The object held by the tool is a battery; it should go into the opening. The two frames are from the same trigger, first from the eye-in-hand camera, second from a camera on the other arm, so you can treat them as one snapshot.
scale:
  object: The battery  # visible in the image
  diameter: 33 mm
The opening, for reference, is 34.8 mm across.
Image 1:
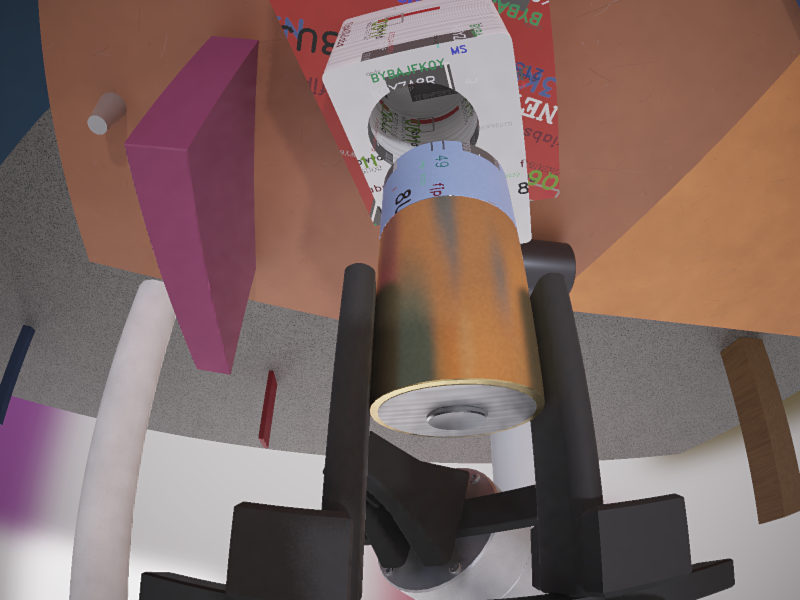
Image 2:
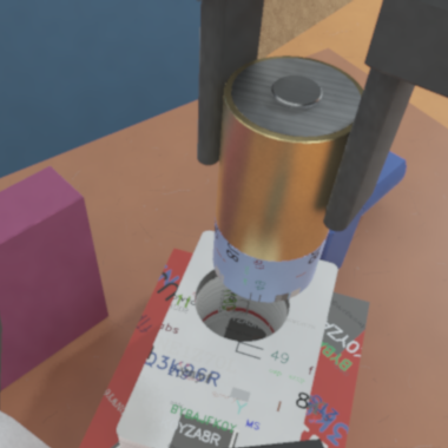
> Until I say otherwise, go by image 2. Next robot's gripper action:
Move the battery 4.9 mm to the left and 2.2 mm further from the camera. Then push it straight in.
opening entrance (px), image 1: (423,131)
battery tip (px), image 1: (445,190)
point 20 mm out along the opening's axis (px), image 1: (424,170)
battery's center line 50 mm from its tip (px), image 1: (455,362)
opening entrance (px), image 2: (242,300)
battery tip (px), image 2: (263,260)
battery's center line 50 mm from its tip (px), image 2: (288,133)
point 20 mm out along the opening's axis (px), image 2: (247,266)
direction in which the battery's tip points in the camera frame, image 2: [-0.03, 0.60, 0.80]
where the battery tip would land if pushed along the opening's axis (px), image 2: (254,307)
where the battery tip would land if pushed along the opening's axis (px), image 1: (440,131)
